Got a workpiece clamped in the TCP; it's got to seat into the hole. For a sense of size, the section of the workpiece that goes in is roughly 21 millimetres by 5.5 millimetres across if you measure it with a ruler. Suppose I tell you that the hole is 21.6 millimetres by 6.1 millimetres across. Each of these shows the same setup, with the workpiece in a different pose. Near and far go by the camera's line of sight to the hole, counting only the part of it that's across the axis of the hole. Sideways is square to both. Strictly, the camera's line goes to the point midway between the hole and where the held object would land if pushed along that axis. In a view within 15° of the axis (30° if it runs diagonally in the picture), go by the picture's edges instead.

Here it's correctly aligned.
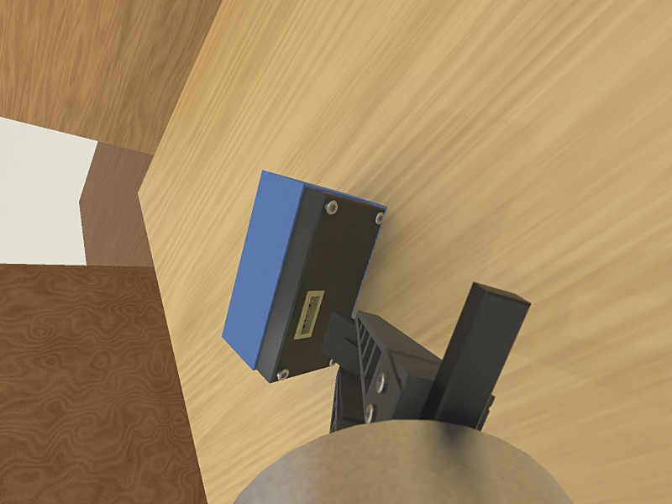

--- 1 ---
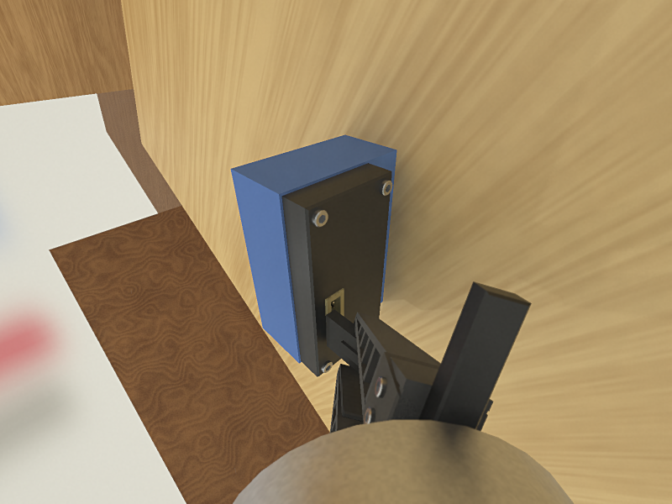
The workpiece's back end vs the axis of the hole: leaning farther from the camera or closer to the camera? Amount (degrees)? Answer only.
1 degree closer
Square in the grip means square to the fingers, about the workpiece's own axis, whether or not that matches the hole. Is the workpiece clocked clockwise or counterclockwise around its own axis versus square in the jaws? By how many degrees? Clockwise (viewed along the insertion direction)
27 degrees counterclockwise
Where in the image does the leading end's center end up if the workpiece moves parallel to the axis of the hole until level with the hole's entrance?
(329, 327)
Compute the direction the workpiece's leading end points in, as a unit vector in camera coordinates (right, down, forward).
[-0.68, -0.41, 0.61]
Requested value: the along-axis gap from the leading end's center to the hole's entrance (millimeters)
0

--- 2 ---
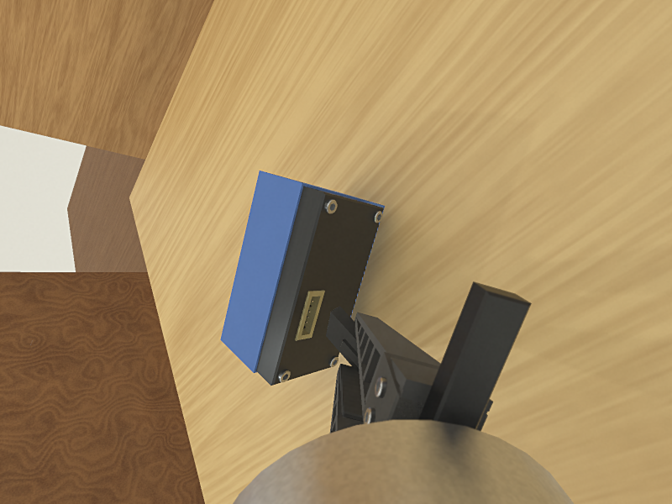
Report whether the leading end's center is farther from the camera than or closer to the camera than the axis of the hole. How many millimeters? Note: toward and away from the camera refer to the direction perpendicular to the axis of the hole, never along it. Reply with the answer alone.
3 mm closer
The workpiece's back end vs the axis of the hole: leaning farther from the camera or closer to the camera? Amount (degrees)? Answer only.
14 degrees farther
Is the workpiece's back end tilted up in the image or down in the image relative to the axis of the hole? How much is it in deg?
14 degrees down
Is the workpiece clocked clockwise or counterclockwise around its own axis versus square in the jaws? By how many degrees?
30 degrees counterclockwise
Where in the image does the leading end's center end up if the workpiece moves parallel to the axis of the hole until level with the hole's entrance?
(311, 307)
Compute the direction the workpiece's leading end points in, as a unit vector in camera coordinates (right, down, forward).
[-0.64, -0.61, 0.47]
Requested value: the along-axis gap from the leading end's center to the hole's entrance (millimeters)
15

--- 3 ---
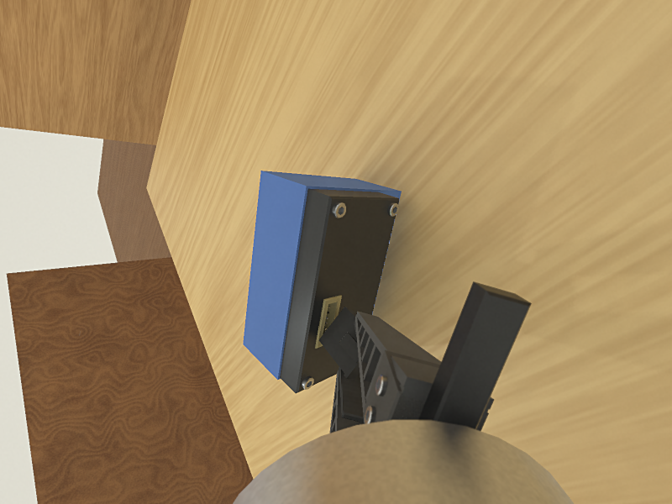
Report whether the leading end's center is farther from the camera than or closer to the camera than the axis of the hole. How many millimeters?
2 mm farther
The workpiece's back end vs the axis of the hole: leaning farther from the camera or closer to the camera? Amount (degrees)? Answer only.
4 degrees closer
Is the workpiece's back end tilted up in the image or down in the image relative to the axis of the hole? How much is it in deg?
11 degrees down
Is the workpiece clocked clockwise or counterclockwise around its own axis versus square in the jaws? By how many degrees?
21 degrees clockwise
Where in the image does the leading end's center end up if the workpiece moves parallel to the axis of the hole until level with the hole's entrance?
(331, 322)
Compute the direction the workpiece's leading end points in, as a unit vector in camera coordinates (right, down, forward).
[-0.53, -0.45, 0.72]
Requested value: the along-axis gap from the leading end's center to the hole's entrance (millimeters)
2

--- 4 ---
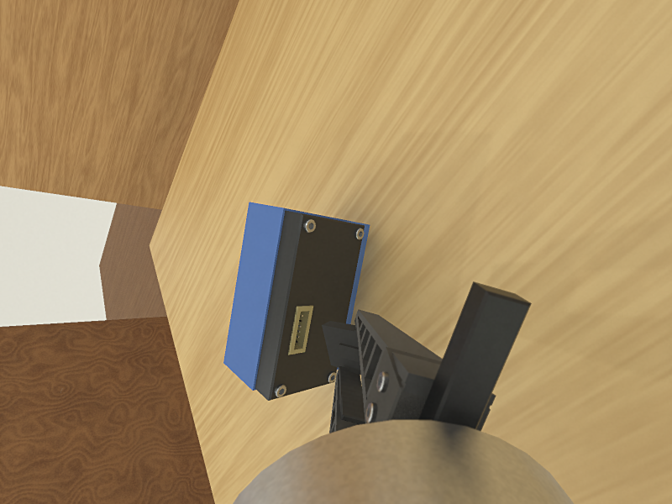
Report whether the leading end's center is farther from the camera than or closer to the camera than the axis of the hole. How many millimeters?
1 mm closer
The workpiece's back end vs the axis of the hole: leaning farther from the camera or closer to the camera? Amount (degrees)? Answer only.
10 degrees closer
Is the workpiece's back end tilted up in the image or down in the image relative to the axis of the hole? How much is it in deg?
10 degrees up
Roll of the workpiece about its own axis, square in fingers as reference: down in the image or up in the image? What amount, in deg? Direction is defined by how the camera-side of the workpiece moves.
20 degrees down
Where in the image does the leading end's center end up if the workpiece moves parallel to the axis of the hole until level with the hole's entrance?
(301, 326)
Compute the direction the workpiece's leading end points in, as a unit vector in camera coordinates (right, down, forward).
[-0.65, 0.04, 0.76]
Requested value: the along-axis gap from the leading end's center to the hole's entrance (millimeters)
23

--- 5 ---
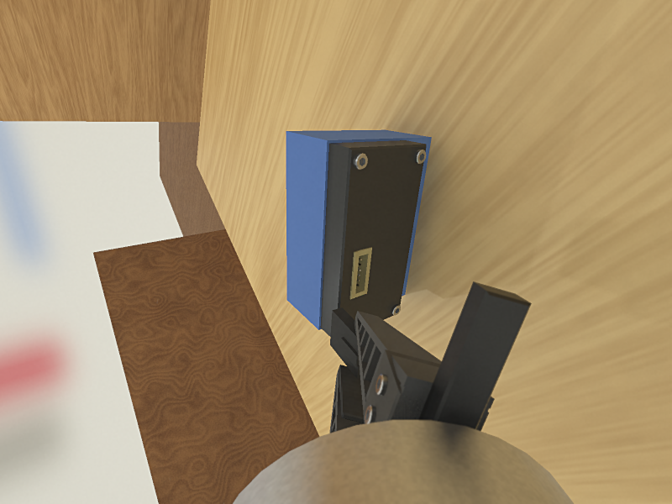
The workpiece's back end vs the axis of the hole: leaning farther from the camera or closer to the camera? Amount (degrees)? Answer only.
5 degrees closer
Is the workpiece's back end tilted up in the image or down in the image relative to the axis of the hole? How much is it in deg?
5 degrees down
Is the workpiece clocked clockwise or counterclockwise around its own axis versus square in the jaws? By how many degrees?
18 degrees counterclockwise
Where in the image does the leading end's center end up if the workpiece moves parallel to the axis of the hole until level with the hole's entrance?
(329, 321)
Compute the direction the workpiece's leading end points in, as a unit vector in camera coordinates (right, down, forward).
[-0.49, -0.40, 0.77]
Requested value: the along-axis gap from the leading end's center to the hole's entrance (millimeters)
5

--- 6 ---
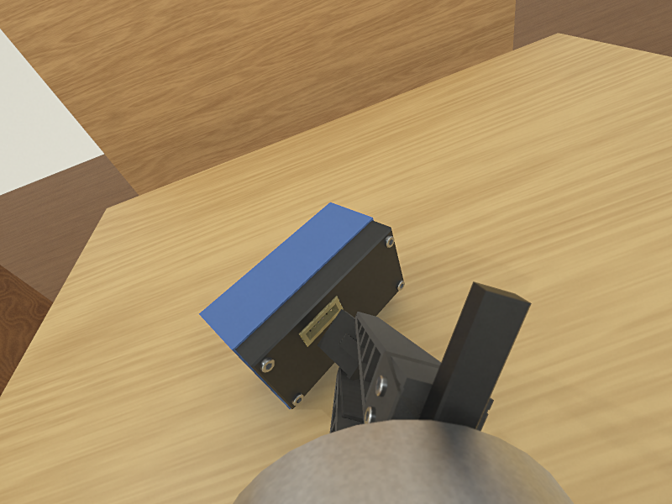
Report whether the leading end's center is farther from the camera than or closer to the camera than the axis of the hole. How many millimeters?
0 mm
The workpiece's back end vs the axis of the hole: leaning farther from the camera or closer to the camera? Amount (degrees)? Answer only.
4 degrees closer
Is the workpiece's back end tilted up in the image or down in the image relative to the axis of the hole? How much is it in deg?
4 degrees down
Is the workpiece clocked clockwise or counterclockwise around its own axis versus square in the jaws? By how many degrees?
23 degrees clockwise
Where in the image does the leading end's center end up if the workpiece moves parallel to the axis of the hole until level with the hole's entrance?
(322, 321)
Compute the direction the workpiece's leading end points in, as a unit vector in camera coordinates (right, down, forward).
[-0.61, -0.36, 0.71]
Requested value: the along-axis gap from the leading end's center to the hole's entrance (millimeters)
7

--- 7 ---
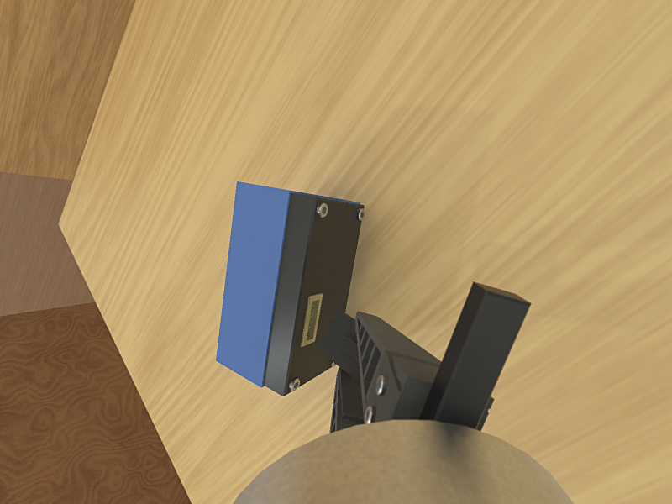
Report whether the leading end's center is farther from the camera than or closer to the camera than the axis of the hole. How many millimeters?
3 mm closer
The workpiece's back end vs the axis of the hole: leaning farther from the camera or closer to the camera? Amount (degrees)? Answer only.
8 degrees closer
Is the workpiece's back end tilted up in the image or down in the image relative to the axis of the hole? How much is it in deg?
11 degrees down
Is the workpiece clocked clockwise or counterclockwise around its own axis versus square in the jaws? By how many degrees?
15 degrees clockwise
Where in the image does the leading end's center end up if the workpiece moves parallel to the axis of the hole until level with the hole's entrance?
(309, 321)
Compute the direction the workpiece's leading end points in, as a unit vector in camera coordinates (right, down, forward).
[-0.68, -0.34, 0.65]
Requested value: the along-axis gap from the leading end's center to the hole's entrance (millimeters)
13
